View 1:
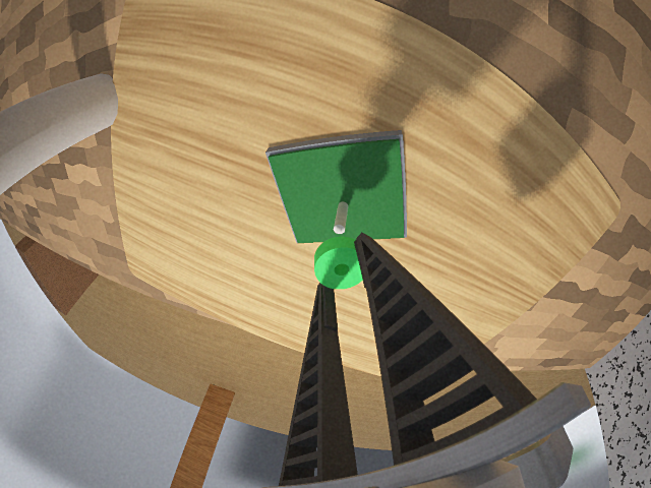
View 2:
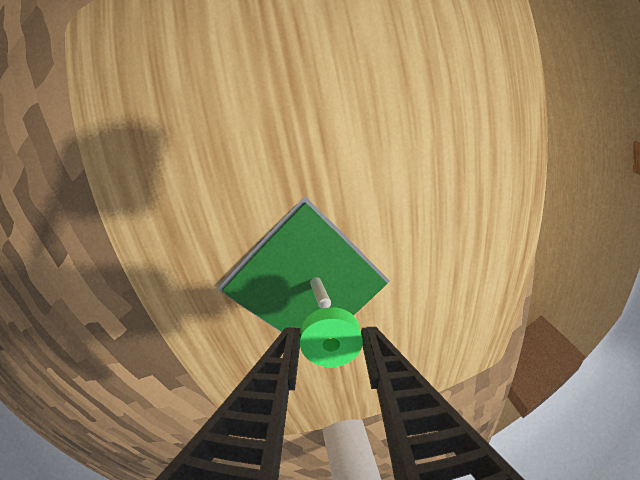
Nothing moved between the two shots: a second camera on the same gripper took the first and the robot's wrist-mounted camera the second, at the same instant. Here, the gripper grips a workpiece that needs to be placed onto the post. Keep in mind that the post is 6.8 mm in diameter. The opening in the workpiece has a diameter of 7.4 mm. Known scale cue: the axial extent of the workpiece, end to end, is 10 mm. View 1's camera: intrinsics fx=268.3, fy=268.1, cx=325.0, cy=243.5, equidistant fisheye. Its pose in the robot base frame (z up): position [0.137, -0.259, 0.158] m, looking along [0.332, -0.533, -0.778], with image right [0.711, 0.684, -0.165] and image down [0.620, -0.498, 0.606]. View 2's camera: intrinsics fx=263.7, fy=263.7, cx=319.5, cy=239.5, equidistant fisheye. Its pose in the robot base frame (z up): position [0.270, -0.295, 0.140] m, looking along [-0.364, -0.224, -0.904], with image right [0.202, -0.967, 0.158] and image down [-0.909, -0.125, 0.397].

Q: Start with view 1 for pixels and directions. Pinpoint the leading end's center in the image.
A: [339, 257]
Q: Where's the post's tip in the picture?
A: [339, 229]
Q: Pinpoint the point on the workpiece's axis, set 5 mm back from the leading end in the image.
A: [340, 263]
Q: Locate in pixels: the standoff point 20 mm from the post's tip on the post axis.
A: [334, 253]
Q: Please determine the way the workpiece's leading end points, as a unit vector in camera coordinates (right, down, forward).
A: [-0.05, -0.57, 0.82]
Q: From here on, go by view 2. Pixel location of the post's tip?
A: [324, 303]
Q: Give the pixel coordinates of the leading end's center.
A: [330, 331]
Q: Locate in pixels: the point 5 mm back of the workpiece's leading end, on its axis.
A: [331, 338]
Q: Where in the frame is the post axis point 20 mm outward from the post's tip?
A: [334, 326]
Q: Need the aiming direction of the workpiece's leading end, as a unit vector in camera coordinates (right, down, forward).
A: [0.01, -0.26, 0.96]
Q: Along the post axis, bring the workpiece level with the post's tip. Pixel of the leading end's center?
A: [318, 302]
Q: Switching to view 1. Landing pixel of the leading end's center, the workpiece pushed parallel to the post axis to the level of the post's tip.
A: [344, 227]
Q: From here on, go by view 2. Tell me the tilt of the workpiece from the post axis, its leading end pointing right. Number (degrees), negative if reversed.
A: 11
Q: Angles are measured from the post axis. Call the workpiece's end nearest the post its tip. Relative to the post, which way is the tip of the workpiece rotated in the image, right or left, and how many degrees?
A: Right, 11 degrees
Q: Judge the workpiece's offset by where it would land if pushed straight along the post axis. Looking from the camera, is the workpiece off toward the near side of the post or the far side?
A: Near side
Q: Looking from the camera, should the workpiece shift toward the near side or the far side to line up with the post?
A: Far side
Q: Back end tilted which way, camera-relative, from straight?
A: Toward the camera.
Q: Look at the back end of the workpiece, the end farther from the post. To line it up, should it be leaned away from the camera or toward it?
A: Away
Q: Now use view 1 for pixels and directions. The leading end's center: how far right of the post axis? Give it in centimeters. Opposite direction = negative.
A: 0.30
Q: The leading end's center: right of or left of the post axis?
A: right
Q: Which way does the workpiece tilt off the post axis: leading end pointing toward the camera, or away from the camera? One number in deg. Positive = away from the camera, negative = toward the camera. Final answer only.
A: 9
